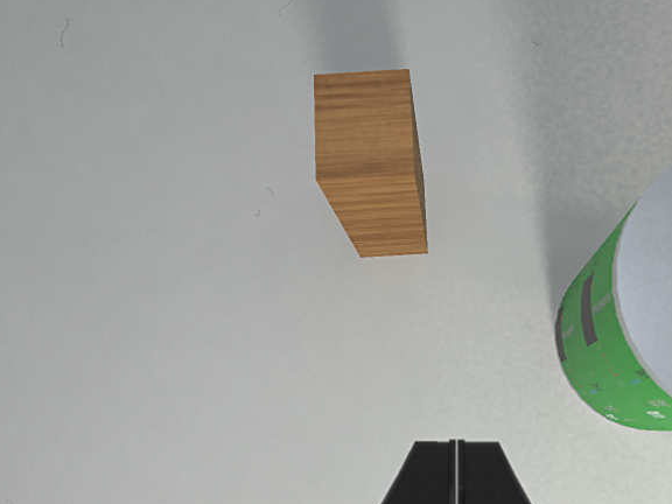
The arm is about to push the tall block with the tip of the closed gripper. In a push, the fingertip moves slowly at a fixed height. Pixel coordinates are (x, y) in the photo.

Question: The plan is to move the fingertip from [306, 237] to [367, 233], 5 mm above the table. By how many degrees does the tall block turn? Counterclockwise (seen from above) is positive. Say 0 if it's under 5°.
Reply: 28
